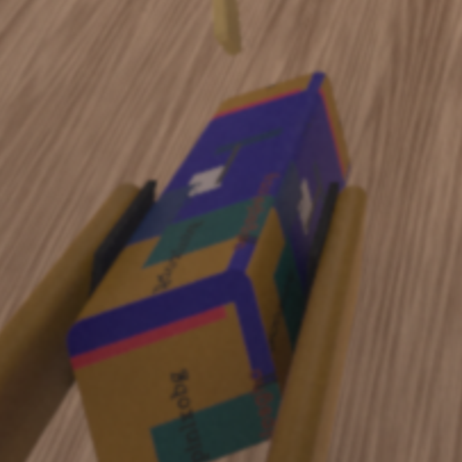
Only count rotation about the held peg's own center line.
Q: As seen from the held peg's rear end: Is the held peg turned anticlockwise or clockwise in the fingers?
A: anticlockwise
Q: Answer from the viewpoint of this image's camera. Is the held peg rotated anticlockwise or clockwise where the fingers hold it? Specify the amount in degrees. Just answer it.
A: 19° anticlockwise
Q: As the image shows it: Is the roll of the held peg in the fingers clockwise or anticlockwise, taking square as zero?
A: anticlockwise
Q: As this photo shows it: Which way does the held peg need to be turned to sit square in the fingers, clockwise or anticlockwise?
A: clockwise
